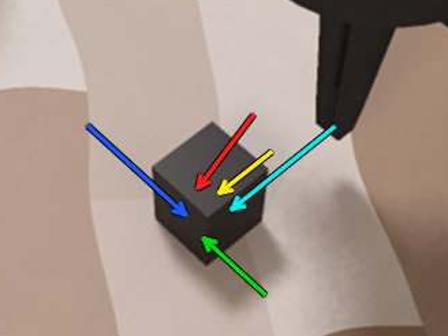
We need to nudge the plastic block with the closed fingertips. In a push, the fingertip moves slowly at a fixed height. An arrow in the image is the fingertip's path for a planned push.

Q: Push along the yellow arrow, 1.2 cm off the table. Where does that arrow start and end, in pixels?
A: From [270, 152] to [219, 192]

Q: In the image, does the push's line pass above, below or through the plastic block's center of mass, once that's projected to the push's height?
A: Through it

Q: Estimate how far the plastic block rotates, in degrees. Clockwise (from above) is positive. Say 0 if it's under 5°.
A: 0
